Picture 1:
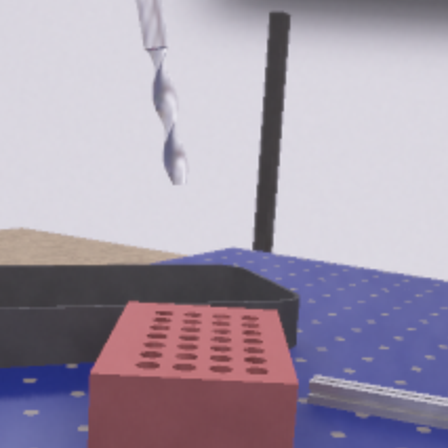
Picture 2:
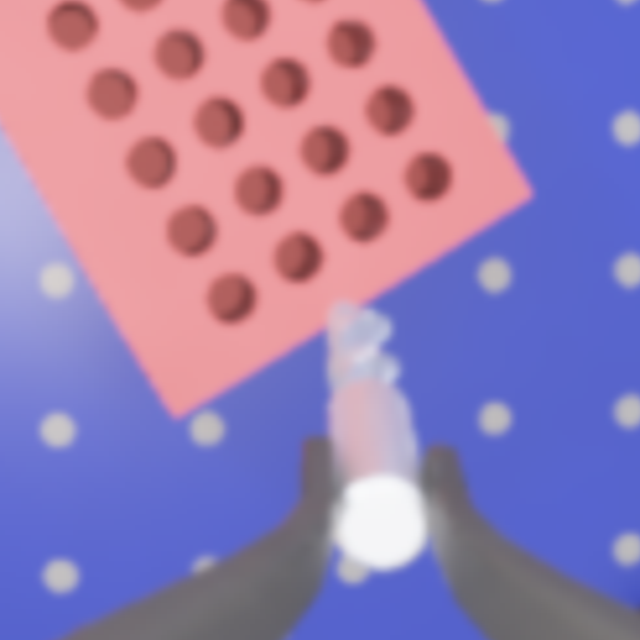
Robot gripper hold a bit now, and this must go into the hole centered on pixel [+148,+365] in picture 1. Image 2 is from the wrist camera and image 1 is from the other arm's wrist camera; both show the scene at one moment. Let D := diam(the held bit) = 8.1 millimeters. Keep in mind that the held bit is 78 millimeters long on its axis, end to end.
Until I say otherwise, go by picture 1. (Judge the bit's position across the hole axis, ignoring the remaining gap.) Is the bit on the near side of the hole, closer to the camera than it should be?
Yes
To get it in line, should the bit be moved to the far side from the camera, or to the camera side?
To the far side from the camera, 3 mm.
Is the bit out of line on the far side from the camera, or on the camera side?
On the camera side, 3 mm.
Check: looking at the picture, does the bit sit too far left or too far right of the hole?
Too far right
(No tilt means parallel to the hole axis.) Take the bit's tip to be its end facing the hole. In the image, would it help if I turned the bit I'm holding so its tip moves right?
No
